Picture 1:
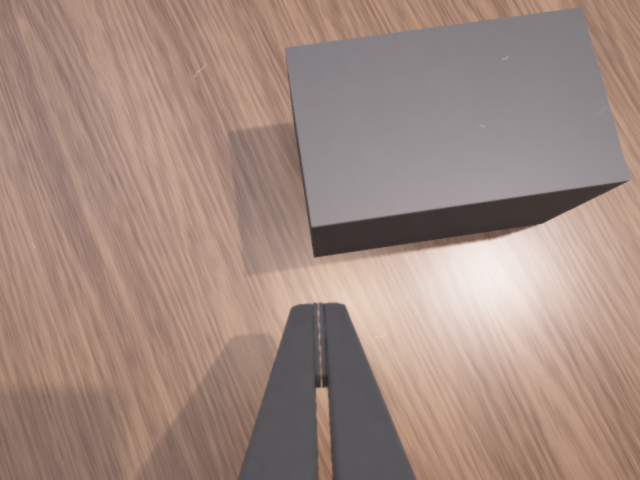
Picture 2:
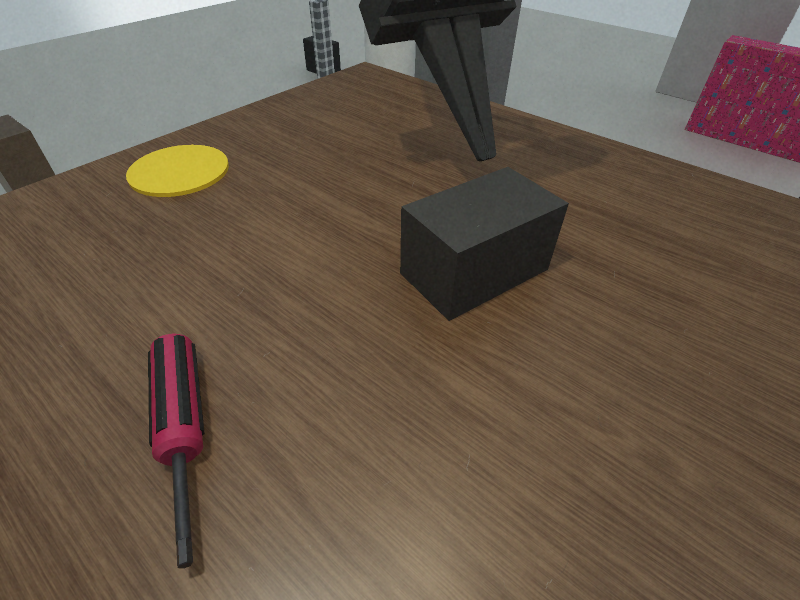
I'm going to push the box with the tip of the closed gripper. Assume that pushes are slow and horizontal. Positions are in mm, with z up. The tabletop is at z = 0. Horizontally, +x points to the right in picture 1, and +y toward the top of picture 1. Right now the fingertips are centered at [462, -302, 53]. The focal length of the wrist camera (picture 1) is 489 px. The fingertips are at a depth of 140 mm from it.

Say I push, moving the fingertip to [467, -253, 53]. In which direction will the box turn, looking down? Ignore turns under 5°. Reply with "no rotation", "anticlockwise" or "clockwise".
clockwise

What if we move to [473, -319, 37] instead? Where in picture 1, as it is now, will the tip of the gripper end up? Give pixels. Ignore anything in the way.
[350, 364]

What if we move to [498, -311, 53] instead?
[442, 339]

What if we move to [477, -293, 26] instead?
[361, 286]

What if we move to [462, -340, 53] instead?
[318, 446]

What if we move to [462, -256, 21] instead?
[318, 185]

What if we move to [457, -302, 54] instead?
[298, 308]
